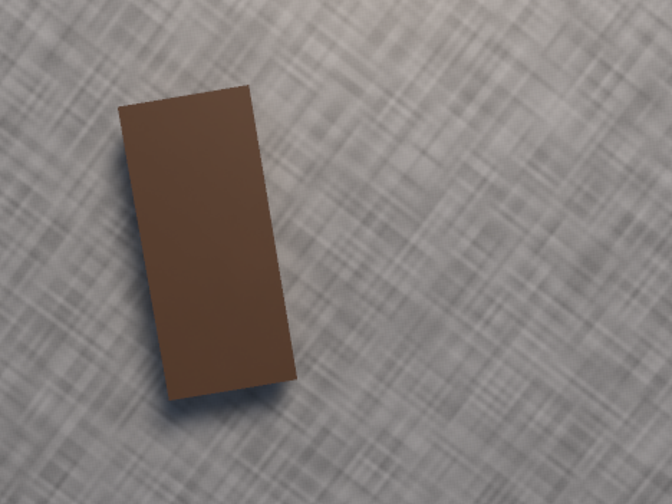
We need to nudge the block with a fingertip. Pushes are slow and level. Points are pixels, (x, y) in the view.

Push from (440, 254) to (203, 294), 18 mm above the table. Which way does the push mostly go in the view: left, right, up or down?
left

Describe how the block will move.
It slides, and turns clockwise by about 30° (seen from above).
